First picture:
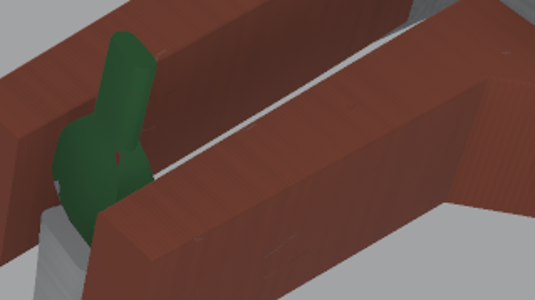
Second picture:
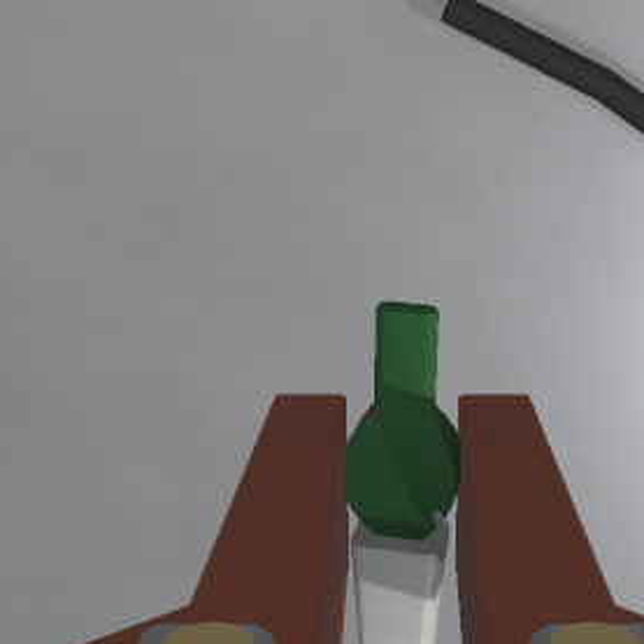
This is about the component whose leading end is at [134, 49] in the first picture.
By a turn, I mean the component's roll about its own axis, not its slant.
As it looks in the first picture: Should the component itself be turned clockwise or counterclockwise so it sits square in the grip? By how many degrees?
12° counterclockwise
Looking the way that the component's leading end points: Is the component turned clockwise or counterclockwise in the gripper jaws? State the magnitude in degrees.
12° counterclockwise
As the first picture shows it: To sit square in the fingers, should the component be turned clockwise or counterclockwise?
Counterclockwise
